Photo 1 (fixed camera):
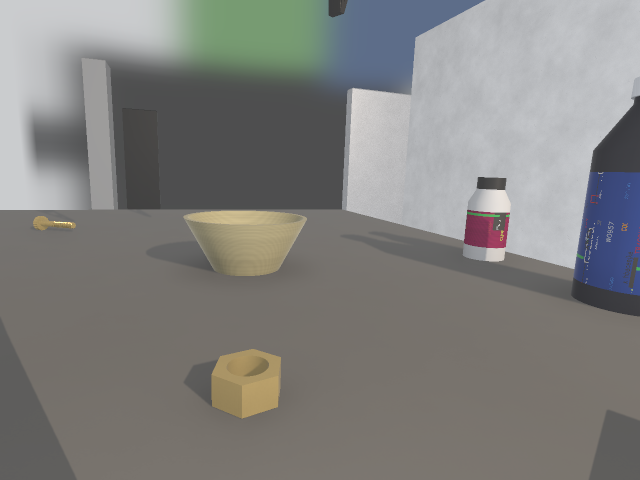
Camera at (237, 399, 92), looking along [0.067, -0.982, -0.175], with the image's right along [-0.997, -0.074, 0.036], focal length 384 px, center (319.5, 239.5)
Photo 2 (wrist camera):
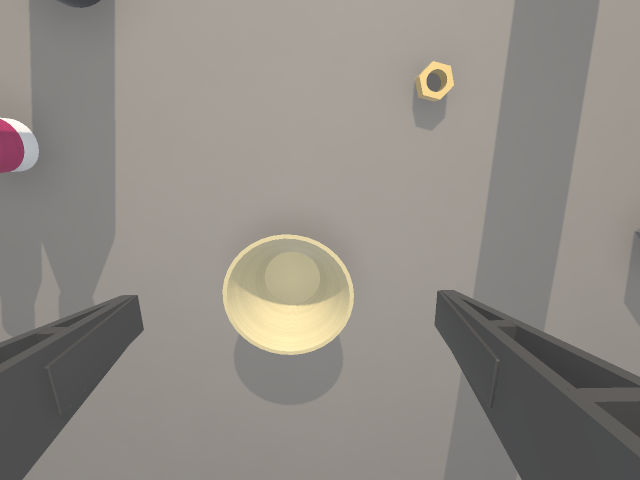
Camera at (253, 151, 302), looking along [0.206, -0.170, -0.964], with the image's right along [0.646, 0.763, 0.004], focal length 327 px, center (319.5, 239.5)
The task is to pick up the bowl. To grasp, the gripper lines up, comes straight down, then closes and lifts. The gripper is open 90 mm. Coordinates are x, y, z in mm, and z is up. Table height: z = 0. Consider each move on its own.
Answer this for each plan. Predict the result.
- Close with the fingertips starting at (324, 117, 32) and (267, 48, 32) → It slips out as the fingers close.
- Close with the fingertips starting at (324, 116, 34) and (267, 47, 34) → It slips out as the fingers close.
